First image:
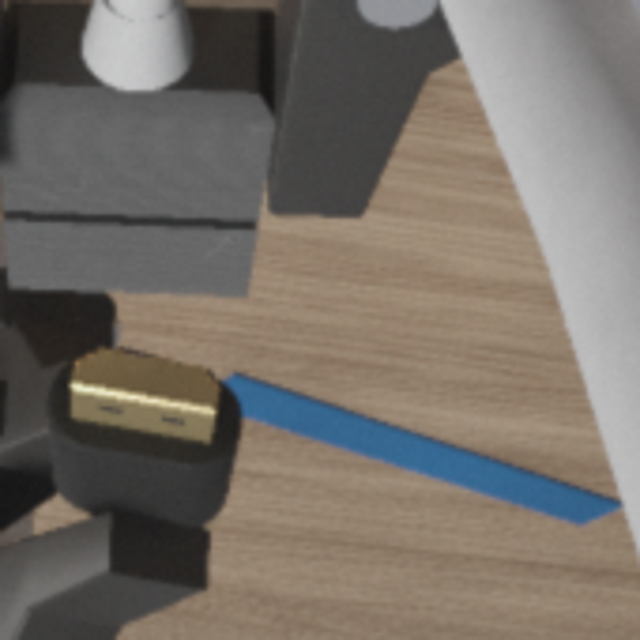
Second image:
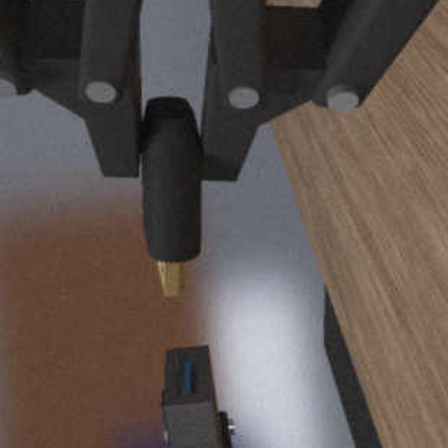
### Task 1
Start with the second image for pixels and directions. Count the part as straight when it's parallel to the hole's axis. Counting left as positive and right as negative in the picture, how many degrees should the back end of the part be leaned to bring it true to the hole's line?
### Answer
8°
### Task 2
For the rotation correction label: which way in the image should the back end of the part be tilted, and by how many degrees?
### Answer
Left, 8°
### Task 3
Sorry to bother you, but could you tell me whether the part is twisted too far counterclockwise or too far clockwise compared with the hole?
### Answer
Counterclockwise
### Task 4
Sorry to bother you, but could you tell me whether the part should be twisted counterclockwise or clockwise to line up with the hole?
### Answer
Clockwise
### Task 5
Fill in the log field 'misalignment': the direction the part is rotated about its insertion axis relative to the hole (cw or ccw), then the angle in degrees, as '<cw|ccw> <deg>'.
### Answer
ccw 8
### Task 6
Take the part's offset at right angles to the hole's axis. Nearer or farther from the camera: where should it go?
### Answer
nearer
